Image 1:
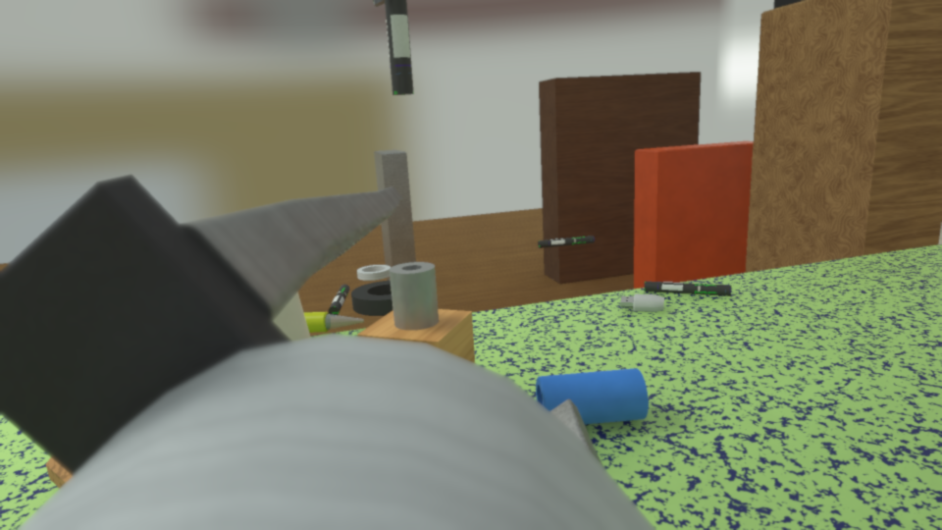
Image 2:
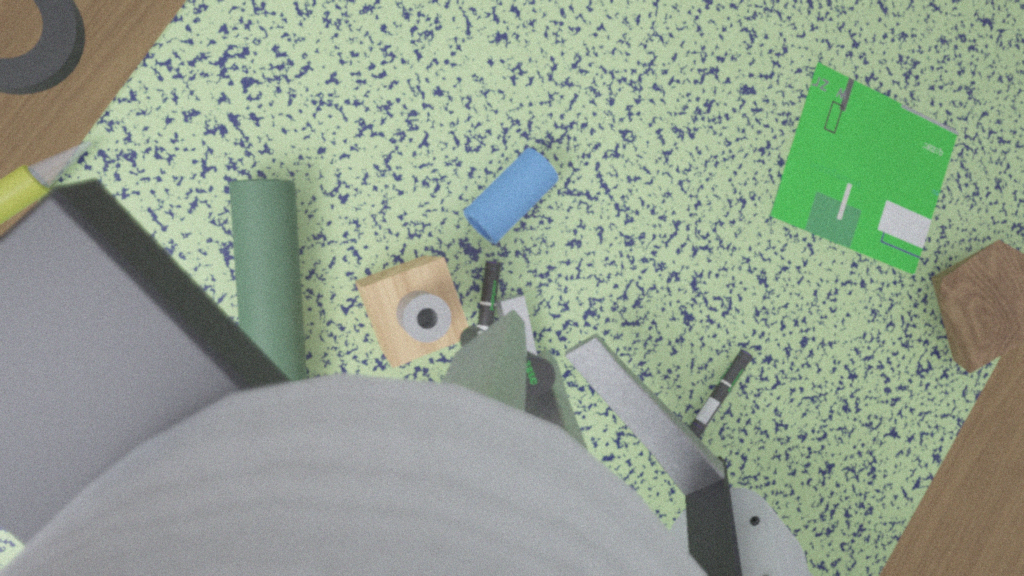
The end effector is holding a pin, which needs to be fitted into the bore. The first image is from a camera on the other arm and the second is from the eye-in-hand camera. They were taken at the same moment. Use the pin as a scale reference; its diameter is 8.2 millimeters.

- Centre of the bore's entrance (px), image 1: (412, 267)
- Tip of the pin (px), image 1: (403, 94)
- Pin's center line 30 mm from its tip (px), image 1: (396, 10)
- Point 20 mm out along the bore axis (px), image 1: (407, 220)
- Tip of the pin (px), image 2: (472, 339)
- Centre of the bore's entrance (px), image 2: (427, 318)
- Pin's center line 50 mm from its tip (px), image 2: (522, 368)
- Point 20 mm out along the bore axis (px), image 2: (436, 324)
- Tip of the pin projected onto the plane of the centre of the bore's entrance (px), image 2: (434, 315)
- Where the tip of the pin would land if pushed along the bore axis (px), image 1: (418, 267)
